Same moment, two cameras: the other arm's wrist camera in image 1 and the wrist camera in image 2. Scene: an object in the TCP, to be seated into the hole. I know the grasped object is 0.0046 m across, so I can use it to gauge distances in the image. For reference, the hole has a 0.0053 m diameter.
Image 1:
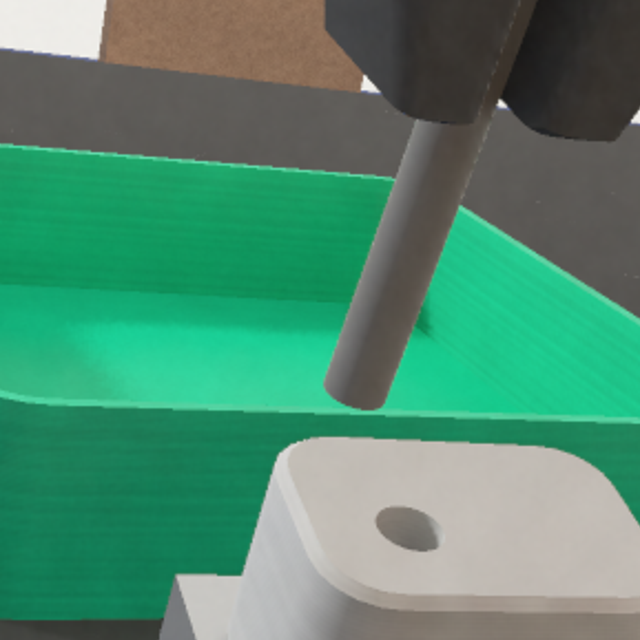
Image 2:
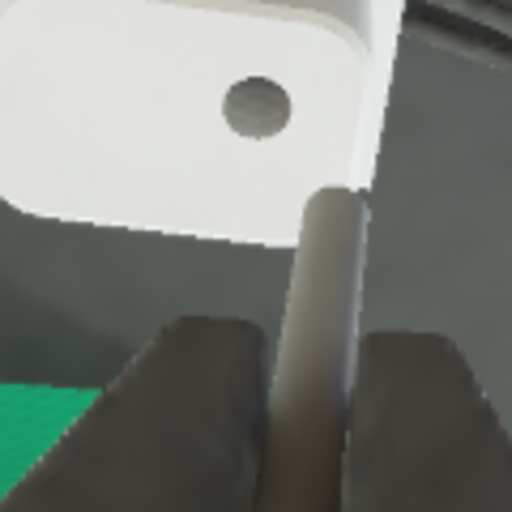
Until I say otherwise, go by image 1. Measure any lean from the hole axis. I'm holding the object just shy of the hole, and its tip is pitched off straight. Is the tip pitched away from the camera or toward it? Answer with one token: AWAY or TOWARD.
TOWARD
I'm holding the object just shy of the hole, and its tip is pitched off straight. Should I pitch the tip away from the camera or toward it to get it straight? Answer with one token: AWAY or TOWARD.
AWAY
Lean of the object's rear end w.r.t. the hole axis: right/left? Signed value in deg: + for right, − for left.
2.4
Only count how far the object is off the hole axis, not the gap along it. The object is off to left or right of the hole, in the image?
Left
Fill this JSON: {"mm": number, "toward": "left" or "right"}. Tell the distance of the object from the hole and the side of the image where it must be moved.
{"mm": 6.9, "toward": "right"}
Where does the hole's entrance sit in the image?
(410, 528)
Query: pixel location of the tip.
(354, 391)
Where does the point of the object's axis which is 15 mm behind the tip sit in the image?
(421, 208)
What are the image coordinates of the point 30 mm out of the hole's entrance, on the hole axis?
(533, 173)
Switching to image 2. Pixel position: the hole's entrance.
(257, 108)
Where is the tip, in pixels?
(335, 214)
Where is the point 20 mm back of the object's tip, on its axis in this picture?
(312, 384)
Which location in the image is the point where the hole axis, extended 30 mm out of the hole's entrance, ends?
(225, 331)
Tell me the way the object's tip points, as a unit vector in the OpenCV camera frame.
[0.01, -0.36, 0.93]
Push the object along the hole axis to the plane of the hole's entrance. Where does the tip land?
(337, 148)
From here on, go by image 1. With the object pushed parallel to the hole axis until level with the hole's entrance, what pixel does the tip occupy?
(318, 505)
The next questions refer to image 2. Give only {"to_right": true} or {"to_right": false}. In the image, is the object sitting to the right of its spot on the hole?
{"to_right": true}
